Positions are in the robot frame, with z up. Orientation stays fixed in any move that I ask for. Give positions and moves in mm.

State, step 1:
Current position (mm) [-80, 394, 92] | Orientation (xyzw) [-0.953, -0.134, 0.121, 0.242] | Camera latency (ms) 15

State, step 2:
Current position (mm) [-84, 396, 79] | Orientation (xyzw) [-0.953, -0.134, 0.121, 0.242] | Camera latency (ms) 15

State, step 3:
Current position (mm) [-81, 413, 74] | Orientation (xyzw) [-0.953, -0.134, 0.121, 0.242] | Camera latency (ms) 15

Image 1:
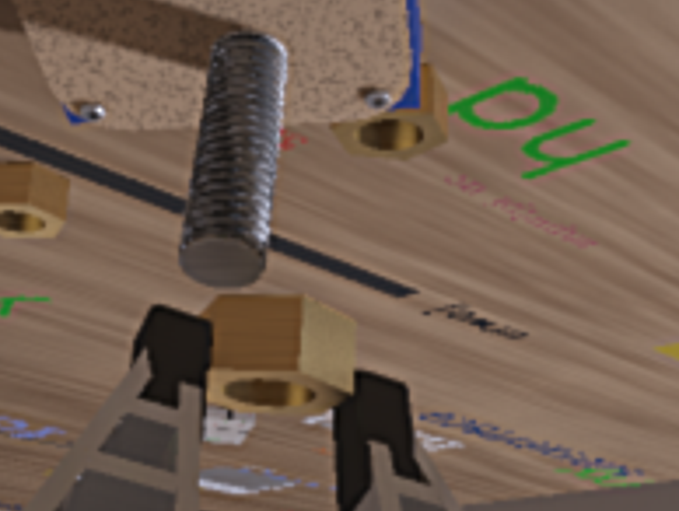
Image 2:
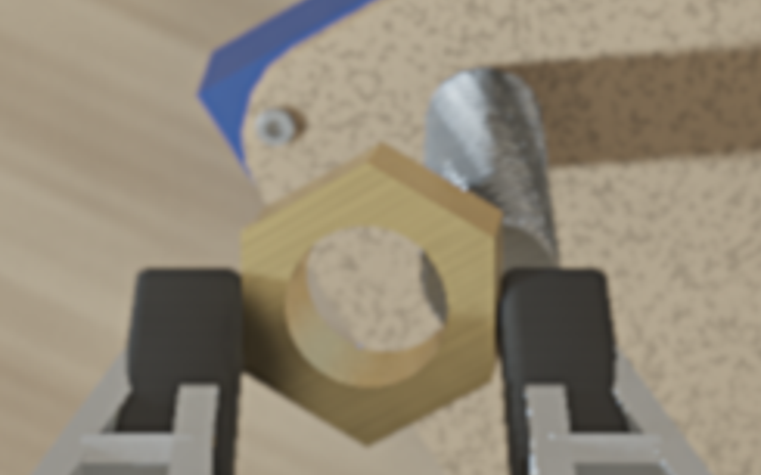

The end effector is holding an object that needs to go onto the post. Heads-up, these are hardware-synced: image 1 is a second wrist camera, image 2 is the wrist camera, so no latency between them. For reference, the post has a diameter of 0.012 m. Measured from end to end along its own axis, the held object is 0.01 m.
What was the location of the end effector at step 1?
[-80, 394, 92]
